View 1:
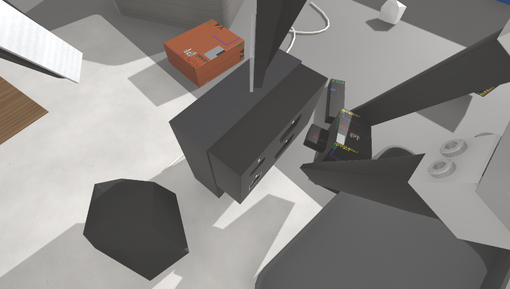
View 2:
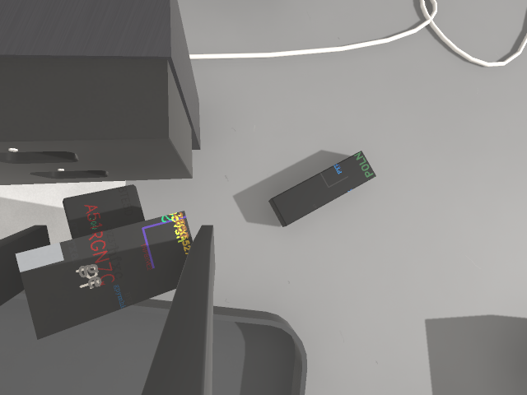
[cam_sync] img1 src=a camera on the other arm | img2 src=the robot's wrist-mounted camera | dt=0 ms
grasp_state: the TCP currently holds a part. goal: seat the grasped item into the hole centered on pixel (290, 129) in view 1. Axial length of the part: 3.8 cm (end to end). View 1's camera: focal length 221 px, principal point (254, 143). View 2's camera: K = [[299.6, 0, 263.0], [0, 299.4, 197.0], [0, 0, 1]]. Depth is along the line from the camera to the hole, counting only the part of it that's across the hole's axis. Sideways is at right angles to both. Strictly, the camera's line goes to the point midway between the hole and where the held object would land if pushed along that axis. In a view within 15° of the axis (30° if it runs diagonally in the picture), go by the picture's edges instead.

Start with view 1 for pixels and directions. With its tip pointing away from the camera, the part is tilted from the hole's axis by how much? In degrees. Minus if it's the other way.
-11.2

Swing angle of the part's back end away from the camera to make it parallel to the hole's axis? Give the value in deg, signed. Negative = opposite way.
-11.2

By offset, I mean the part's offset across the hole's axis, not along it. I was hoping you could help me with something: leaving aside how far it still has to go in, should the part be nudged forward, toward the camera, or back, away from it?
forward

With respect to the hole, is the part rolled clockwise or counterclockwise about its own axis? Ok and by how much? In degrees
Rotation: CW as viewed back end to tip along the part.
clockwise, 18.7°

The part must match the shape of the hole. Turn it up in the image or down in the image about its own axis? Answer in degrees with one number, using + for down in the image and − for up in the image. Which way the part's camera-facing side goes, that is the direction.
18.7

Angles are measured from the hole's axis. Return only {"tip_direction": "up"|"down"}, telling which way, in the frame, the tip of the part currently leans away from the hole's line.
{"tip_direction": "down"}
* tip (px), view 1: (307, 134)
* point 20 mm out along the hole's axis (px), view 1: (314, 146)
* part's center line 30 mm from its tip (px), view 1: (344, 151)
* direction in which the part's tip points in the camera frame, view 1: [-0.89, -0.44, 0.11]
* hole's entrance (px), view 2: (33, 158)
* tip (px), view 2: (100, 192)
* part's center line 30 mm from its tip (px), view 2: (122, 273)
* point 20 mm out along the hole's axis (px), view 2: (30, 221)
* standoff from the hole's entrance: 9 mm
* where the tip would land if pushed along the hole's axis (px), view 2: (101, 167)
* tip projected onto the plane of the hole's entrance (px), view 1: (296, 127)

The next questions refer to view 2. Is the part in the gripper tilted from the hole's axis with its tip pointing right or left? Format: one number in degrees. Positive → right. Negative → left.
-13.6

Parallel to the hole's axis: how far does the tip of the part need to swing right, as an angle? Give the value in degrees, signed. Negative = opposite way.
13.6

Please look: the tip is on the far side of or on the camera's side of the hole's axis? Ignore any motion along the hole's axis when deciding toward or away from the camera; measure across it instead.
far side

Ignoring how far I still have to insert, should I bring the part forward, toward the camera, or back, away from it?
I should bring it forward.
